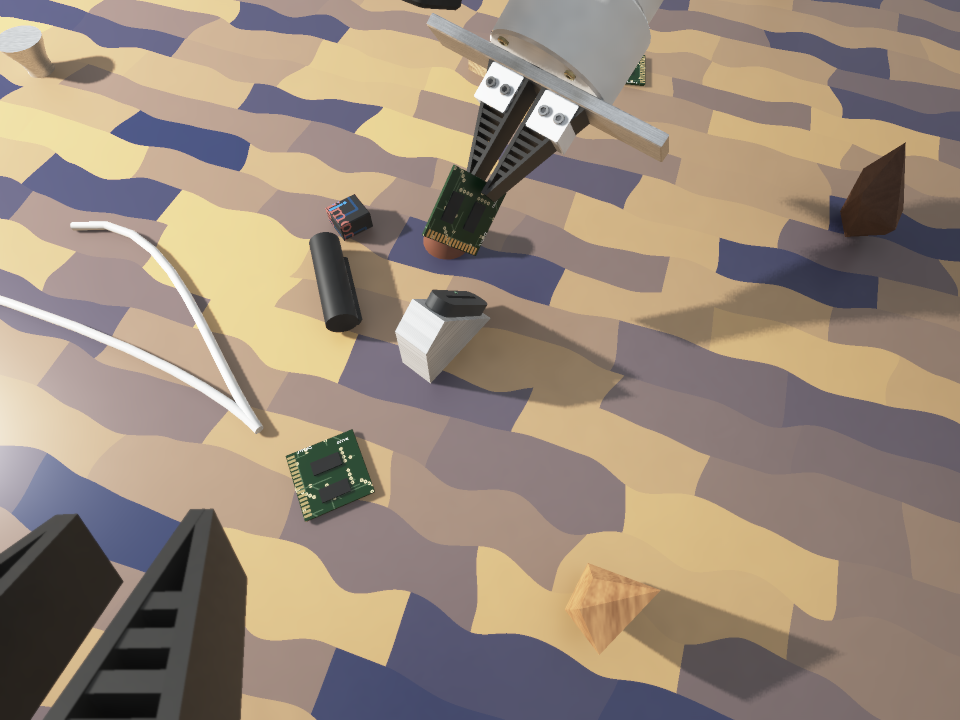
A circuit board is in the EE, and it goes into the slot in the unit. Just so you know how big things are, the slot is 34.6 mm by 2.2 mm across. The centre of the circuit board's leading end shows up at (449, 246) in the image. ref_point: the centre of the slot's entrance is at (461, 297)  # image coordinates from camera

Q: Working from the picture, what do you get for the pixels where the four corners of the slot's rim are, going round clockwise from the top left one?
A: (445, 295), (473, 296), (476, 298), (449, 297)
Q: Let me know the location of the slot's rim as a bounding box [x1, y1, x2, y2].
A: [445, 295, 476, 298]
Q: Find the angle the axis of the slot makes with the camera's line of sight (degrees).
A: 78
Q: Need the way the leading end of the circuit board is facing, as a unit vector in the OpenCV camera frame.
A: [-0.44, 0.85, 0.28]
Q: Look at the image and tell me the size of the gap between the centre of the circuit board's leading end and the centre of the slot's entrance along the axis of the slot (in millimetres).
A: 21.3
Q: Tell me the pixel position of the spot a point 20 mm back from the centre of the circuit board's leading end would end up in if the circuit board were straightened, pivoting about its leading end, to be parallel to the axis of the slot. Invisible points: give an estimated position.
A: (470, 208)
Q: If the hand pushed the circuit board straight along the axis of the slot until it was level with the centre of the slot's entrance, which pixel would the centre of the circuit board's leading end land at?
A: (429, 284)
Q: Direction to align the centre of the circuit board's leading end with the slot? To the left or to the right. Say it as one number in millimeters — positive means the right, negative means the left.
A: 17.4
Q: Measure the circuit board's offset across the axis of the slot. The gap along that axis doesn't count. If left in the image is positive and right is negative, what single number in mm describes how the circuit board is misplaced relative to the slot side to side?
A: +17.4 mm
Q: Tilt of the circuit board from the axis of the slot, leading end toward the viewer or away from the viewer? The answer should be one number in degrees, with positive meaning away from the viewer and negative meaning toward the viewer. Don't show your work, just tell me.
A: -1
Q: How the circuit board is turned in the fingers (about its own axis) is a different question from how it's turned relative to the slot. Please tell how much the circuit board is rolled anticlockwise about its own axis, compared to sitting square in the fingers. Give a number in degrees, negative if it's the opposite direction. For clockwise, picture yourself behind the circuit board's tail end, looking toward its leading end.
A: -26
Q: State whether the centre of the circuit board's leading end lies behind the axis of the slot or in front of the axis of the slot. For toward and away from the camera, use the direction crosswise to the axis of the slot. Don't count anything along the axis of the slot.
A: In front
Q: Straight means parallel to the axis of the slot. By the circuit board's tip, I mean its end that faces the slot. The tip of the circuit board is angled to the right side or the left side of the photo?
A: It is angled to the right side.
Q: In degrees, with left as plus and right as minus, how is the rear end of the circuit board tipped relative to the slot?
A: +3°
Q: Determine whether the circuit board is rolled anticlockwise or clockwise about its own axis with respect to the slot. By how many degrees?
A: 26 deg clockwise
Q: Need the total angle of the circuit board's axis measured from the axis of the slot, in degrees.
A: 3
